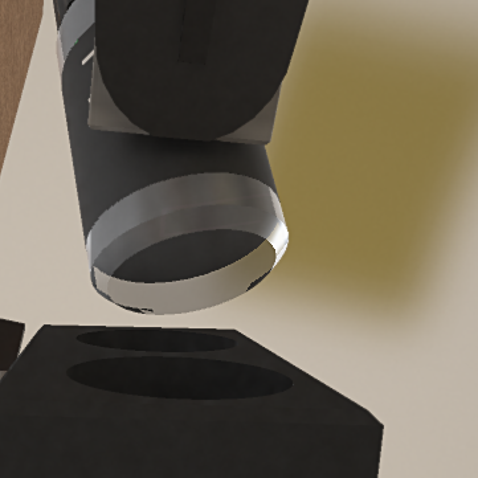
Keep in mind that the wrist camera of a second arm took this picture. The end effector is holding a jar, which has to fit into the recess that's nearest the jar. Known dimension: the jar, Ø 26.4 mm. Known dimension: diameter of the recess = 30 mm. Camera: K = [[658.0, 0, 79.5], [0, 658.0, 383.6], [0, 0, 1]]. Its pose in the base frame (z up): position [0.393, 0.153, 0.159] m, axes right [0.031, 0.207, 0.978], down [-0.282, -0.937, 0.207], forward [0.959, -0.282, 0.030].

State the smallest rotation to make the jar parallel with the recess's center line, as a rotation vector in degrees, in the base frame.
[10, 5, 31]
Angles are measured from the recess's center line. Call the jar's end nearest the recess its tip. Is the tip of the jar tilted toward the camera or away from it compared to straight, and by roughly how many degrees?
Toward the camera, 30.1°
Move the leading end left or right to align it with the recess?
left
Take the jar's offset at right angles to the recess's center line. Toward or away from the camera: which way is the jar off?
Away from the camera
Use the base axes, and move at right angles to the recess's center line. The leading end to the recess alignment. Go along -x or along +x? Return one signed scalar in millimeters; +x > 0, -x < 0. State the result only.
-1.6
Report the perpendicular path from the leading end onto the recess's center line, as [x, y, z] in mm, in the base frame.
[-1.6, -0.1, -1.4]
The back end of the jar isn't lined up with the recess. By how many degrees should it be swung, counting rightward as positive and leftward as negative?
+13.0°
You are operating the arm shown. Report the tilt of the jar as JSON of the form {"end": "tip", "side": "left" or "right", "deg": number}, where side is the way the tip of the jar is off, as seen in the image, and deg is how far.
{"end": "tip", "side": "right", "deg": 13.0}
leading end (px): [190, 277]
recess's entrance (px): [176, 374]
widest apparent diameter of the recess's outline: 226 px
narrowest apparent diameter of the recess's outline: 42 px
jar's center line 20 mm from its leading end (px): [164, 154]
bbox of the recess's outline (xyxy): [66, 356, 292, 399]
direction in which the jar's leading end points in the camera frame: [0.13, 0.93, -0.33]
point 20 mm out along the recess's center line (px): [184, 221]
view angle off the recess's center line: 79.4°
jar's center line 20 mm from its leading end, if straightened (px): [199, 117]
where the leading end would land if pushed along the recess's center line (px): [185, 372]
